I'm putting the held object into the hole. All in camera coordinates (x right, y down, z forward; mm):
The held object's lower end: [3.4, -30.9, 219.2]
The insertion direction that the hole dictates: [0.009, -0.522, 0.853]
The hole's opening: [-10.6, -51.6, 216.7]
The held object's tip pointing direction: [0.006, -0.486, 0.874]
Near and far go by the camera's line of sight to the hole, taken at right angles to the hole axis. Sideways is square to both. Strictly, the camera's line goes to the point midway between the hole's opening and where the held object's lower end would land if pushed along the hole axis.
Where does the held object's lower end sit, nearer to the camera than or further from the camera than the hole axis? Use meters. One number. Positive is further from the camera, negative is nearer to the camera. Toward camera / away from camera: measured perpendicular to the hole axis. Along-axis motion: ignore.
0.018

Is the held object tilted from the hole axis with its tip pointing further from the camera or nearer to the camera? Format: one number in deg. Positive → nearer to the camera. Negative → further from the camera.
-2

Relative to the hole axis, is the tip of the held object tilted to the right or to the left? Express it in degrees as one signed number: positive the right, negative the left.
0

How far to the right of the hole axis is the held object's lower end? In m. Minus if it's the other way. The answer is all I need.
0.015
